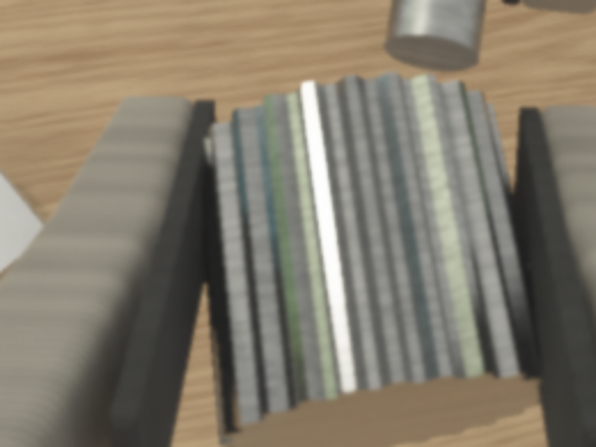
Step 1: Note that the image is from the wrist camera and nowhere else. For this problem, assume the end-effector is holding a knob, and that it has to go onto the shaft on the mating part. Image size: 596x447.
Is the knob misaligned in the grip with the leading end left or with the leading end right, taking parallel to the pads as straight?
Left
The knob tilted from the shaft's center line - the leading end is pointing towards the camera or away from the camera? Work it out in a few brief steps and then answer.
If it were straight, the knob would be seen about 73° from end-on
It's seen about 68° from end-on
Its rear end leans 73 - 68 = 5° towards the camera, so its leading end points away from the camera
Answer: Away
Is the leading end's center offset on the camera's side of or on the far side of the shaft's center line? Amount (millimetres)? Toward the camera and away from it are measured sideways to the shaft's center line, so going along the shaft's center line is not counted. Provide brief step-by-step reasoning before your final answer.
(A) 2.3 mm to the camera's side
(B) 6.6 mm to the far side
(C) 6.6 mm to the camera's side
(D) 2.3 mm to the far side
Leading end at (346, 139), shaft at (431, 53)
Gap along the axis ≈ 5.8 mm
Pushed straight on, it lands at (358, 71)
Its miss has a component of 29.3 px away from the camera
Scale that way ≈ 4.42 px/mm
Offset = 29.3 / 4.42 = 6.6 mm
Answer: B
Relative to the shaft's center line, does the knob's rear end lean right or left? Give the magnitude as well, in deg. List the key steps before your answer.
Leading end at (346, 139)
20 mm back along its center line: (386, 399)
If it were straight, that would be at (300, 402)
The difference has a component of 83.7 px right
At about 13.8 px/mm, that's 83.7 / 13.8 = 6.1 mm
Its rear end leans asin(6.1 / 20) = 18° that way, so its leading end points left
Answer: Right, 18°
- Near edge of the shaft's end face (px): (435, 35)
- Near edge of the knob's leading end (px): (348, 80)
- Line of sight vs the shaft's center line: 69°
